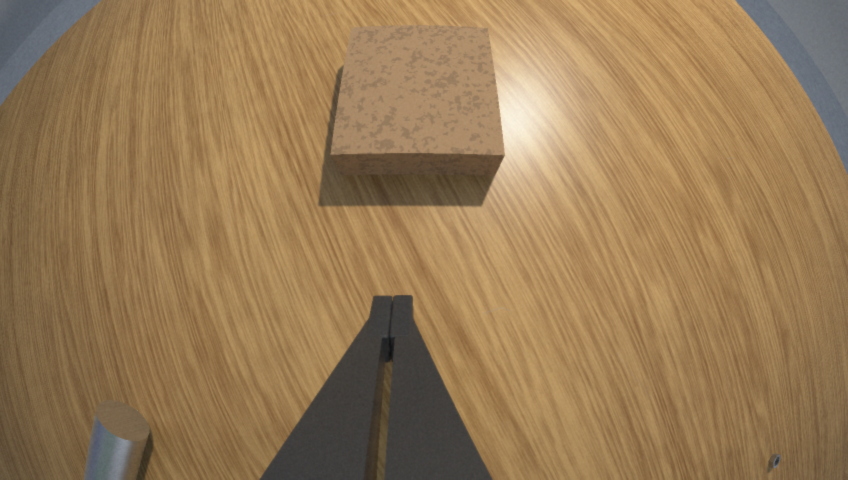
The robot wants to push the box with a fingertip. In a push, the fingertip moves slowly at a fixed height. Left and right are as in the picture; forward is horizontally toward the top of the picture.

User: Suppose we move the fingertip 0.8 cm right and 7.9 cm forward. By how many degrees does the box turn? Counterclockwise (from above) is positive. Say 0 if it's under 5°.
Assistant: 0
